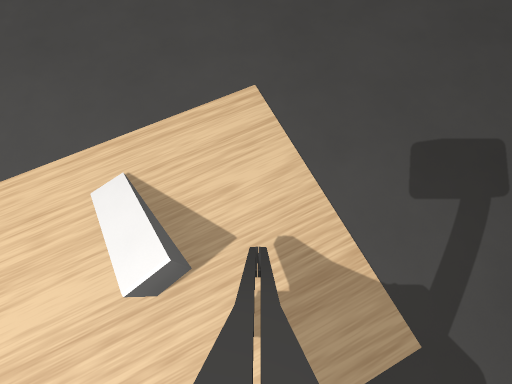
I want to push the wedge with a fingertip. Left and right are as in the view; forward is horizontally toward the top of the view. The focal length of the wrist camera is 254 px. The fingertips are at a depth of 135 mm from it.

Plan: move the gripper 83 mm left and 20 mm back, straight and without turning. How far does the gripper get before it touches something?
About 37 mm

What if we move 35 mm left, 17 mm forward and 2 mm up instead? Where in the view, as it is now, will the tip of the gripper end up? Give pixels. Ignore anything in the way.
(194, 217)

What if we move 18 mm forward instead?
(257, 216)
